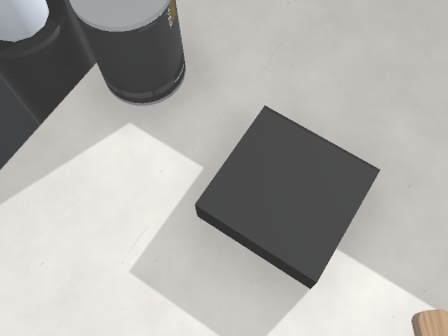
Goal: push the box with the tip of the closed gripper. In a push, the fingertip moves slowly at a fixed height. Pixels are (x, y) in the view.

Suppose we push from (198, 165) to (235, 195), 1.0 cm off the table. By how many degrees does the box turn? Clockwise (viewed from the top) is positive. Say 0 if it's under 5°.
-7
